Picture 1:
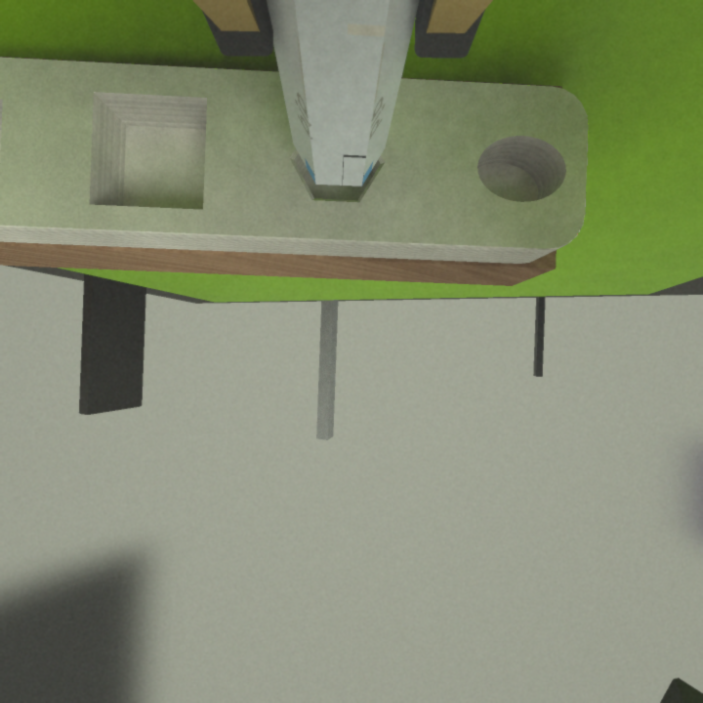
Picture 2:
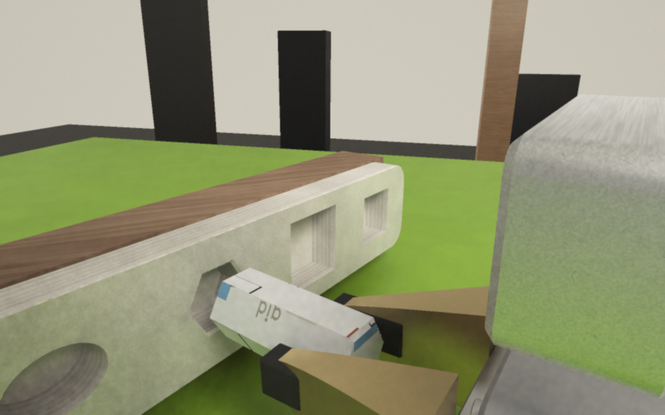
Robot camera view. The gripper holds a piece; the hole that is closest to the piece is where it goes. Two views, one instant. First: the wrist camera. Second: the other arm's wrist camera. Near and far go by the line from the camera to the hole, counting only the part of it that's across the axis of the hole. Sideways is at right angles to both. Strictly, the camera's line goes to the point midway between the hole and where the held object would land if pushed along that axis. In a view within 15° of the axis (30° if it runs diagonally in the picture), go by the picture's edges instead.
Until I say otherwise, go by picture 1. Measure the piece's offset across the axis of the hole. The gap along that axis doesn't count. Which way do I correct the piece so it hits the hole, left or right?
left
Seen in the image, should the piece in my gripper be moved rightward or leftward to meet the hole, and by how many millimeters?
Leftward, 0.7 mm
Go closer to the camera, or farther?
Farther.
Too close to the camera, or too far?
Too close.
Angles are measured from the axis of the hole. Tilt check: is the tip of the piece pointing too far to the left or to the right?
left
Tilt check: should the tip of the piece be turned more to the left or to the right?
right
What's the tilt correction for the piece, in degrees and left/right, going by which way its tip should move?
2° right
